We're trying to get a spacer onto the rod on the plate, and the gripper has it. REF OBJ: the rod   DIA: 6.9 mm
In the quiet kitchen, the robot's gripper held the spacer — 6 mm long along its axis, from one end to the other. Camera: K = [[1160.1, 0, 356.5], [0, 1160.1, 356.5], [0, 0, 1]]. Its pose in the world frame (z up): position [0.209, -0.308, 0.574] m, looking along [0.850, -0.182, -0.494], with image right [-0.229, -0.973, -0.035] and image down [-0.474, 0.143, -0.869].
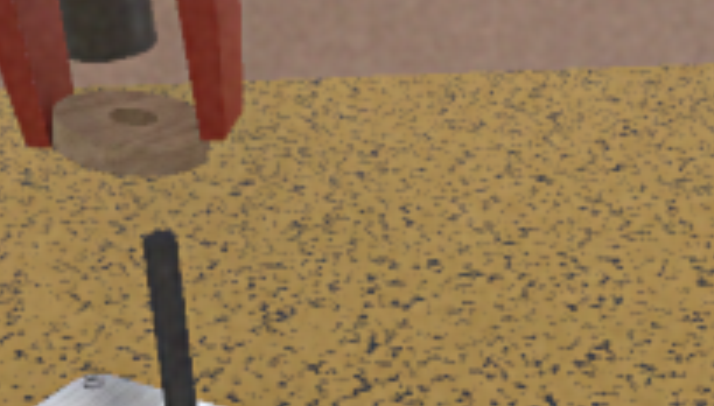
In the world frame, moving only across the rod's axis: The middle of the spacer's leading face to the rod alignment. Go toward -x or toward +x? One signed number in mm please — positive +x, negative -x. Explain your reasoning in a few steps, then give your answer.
Move to the right ≈ 2.8 mm, along [-0.03, -1.00, 0.00]
Move further from the camera ≈ 7.8 mm, along [1.00, -0.03, 0.00]
x: 2.8 × -0.03 + 7.8 × 1.0 = 7.7 mm
Answer: 7.7
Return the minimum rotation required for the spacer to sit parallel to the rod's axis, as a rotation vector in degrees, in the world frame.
[-10, 4, 0]
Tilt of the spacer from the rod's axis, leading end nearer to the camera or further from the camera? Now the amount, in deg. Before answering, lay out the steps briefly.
If it were straight, the spacer would be seen about 71° from end-on
It's seen about 68° from end-on
Its tail end leans 71 - 68 = 3° nearer to the camera, so its leading end points further from the camera
Answer: Further, 3°
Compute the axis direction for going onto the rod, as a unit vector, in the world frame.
[0.00, 0.00, -1.00]
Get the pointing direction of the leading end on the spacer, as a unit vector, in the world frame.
[0.06, 0.17, -0.98]
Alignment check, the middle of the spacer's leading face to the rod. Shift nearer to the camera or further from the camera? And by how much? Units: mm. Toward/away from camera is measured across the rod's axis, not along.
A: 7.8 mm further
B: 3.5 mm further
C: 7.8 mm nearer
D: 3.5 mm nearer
A
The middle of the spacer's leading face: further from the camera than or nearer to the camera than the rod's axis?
Nearer
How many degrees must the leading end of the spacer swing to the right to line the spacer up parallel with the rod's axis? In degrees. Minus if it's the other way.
10
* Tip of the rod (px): (158, 235)
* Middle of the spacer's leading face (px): (131, 147)
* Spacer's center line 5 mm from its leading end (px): (133, 120)
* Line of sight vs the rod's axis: 67°
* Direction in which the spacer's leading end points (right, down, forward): [-0.15, 0.85, 0.51]
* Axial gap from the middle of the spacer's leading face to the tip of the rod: 20.8 mm
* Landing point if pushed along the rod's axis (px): (146, 252)
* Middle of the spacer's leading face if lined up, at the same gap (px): (145, 132)
